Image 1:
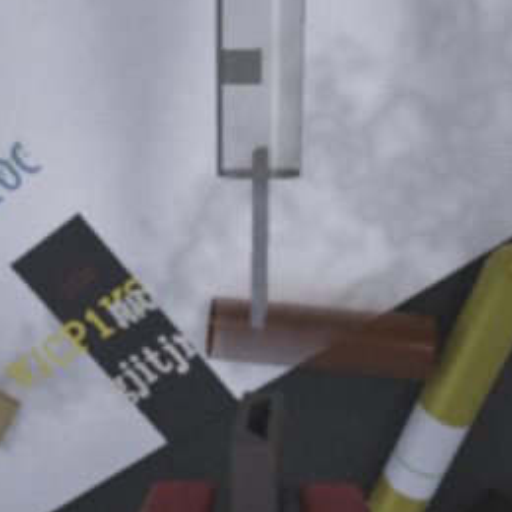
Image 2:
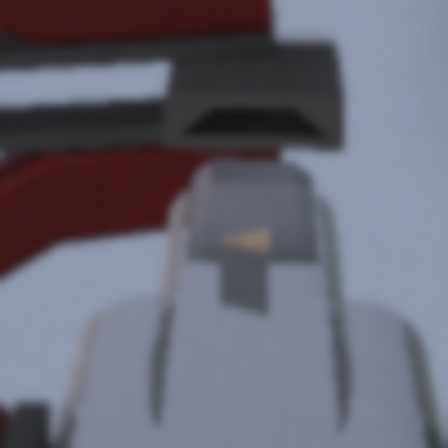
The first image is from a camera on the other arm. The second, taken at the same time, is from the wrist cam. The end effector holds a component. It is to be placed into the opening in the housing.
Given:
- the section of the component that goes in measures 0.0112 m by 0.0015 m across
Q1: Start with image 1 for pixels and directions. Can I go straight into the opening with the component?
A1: Yes. It's lined up and straight, so guide it straight in.
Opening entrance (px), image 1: [258, 415]
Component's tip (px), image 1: [259, 317]
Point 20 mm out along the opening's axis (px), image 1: [259, 272]
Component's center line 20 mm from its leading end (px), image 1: [260, 164]
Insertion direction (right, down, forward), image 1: [0.00, 0.97, 0.22]
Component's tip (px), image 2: [253, 167]
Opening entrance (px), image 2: [254, 122]
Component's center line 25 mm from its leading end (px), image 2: [252, 269]
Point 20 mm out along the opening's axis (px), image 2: [253, 189]
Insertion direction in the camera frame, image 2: [0.02, -0.20, 0.98]
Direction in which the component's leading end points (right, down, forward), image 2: [0.02, -0.20, 0.98]
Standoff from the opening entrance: 14 mm
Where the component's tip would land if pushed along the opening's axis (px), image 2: [254, 122]
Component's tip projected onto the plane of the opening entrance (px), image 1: [258, 415]
